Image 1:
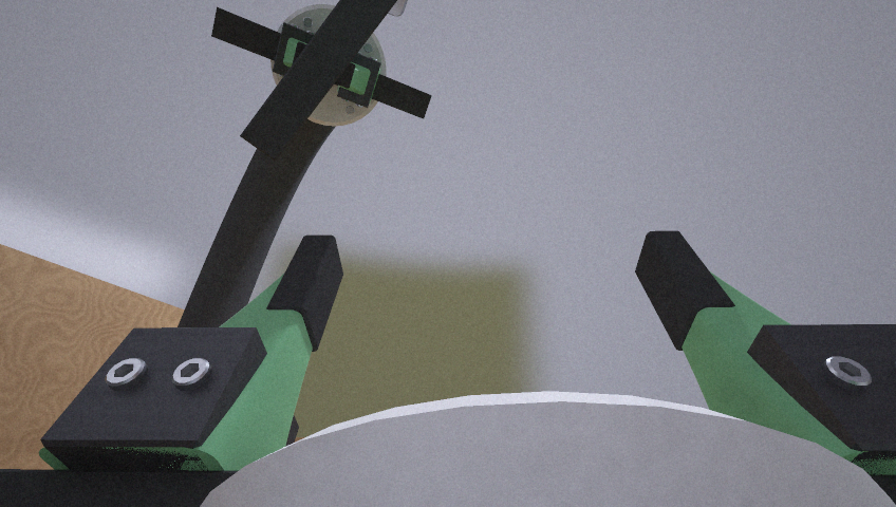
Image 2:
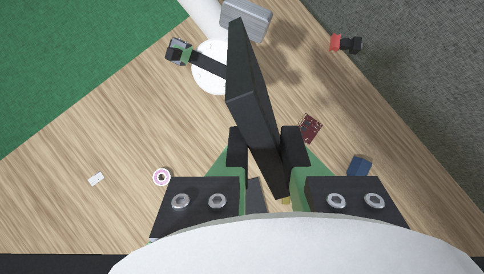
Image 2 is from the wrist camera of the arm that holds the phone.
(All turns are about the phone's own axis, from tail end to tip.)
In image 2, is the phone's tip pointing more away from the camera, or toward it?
away
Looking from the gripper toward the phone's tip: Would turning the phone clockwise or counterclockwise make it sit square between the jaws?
clockwise
